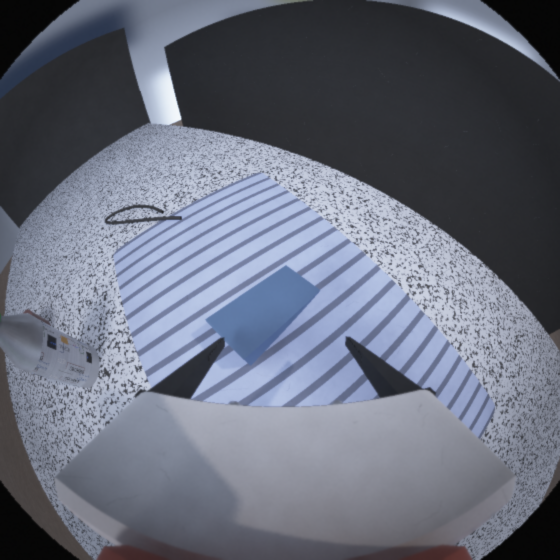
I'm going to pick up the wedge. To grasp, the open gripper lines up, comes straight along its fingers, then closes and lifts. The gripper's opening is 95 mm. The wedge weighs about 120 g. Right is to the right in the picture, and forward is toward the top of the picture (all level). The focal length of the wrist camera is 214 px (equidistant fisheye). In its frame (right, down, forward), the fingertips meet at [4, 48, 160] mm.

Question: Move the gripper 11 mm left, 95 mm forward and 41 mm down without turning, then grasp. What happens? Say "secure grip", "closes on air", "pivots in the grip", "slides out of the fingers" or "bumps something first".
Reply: closes on air

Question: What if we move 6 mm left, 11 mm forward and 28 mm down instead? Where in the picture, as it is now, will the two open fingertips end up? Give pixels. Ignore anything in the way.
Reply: [227, 337] and [330, 337]

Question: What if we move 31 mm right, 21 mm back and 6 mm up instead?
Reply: [262, 369] and [387, 361]

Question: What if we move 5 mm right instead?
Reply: [230, 341] and [350, 340]

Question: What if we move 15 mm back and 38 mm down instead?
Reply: [234, 366] and [336, 366]

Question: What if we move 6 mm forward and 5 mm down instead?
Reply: [227, 336] and [342, 335]

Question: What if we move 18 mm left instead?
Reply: [203, 340] and [322, 341]

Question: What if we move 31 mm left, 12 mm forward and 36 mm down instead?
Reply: [206, 337] and [302, 338]
